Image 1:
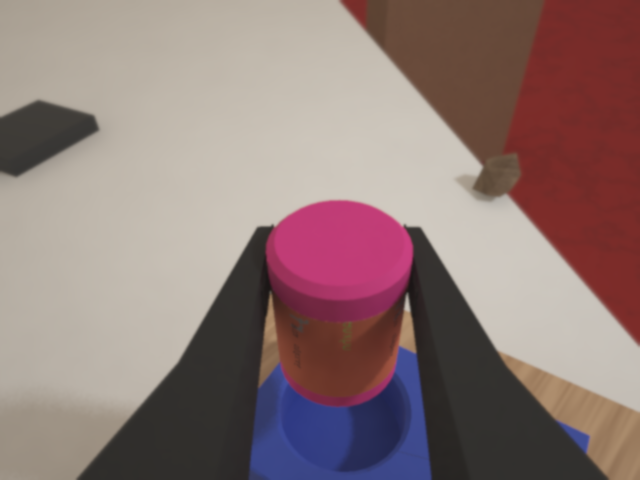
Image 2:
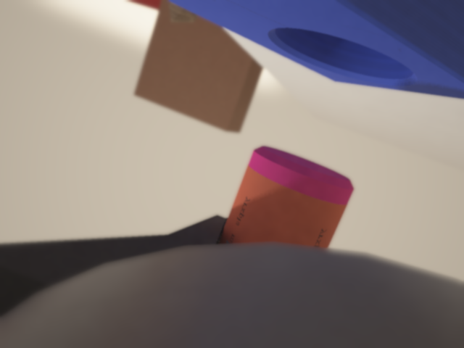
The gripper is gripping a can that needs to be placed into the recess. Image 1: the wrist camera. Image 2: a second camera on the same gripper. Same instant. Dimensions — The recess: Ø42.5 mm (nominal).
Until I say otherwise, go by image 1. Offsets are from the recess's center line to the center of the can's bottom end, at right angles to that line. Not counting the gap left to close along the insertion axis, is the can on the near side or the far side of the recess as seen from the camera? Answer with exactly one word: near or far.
near
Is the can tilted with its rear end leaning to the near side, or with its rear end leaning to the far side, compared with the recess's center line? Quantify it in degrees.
0°
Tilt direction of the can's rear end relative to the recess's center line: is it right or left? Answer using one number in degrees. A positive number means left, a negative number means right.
0
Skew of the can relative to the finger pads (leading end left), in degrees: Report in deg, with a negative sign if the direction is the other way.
0
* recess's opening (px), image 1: (342, 404)
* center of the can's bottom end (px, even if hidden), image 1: (337, 357)
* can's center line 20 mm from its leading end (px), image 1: (338, 311)
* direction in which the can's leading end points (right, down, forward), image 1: [0.02, 0.75, 0.66]
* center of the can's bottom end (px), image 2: (305, 162)
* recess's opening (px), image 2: (338, 59)
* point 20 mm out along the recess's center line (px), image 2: (313, 121)
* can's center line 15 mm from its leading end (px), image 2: (287, 205)
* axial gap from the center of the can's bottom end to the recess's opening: 32.4 mm
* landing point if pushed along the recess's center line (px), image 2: (347, 59)
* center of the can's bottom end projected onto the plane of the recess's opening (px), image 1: (336, 414)
